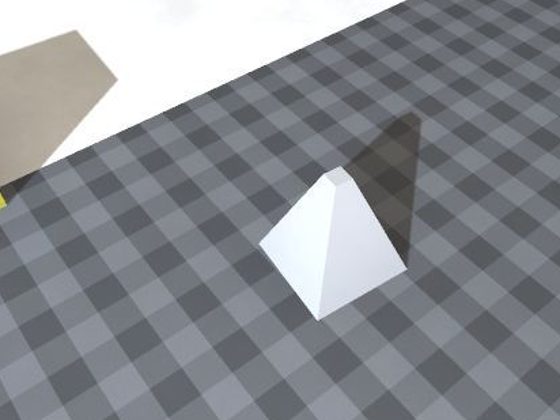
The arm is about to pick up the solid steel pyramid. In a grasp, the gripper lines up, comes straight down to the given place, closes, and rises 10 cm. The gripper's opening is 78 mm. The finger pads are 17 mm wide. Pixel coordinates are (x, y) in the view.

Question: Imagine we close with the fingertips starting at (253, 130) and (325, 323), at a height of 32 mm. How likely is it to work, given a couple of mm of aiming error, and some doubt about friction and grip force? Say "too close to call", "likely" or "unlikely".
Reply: unlikely
